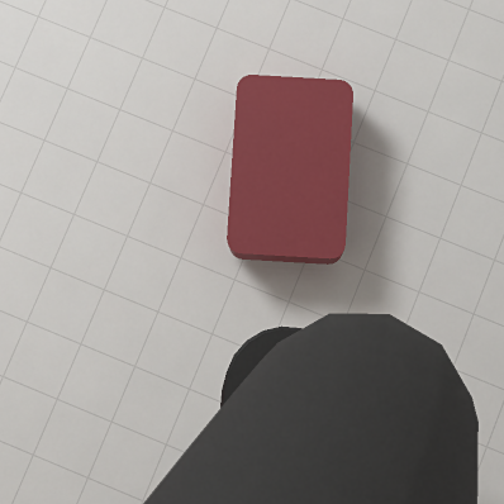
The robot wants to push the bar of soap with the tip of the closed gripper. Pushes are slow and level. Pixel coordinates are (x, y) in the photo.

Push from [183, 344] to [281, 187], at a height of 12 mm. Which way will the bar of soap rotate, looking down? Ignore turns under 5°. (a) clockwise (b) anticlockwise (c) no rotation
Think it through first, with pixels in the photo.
In the photo, it goes mostly up.
The center of mass is at [290, 170].
The push's line passes through the center of mass.
Pushing up, through the center of mass, slides it with almost no turn.
Answer: c
